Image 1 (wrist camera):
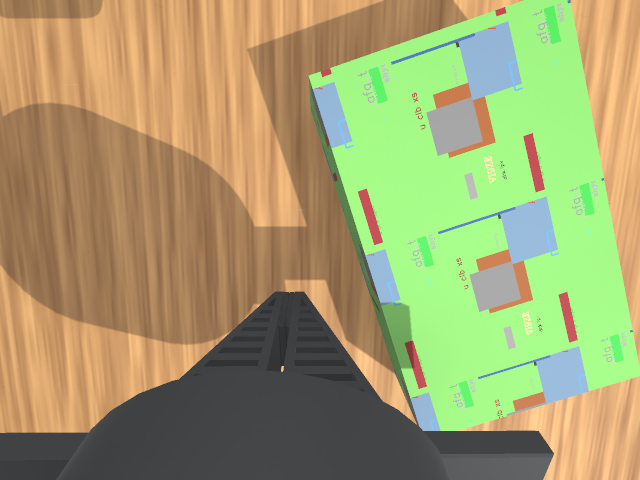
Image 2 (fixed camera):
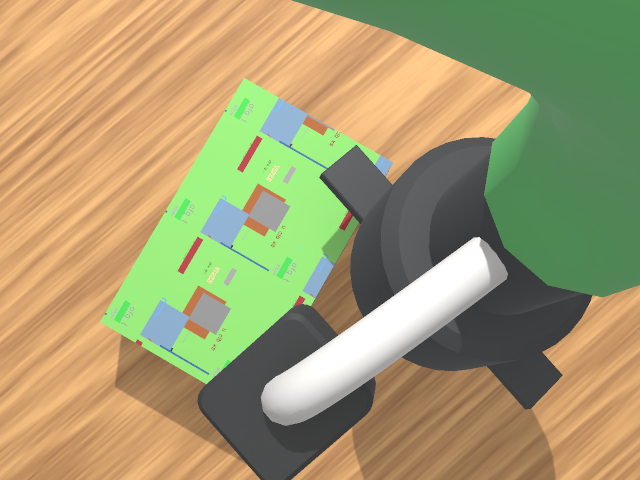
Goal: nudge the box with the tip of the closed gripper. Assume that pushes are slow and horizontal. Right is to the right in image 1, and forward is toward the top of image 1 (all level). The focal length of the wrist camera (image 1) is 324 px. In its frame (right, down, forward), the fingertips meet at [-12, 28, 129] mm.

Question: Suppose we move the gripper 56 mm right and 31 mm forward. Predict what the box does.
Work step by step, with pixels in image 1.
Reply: The push goes from [290, 310] to [434, 233].
In image 1, it goes mostly right.
The center of mass is at [459, 229]. Projected to the push's height, it's at [453, 227].
The push's line passes through the center of mass.
Pushing right, through the center of mass, slides it with almost no turn.
Answer: It slides along with almost no turn.

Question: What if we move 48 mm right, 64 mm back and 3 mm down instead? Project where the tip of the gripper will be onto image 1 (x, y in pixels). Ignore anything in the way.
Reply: [402, 445]

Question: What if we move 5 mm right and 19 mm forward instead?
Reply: [302, 264]
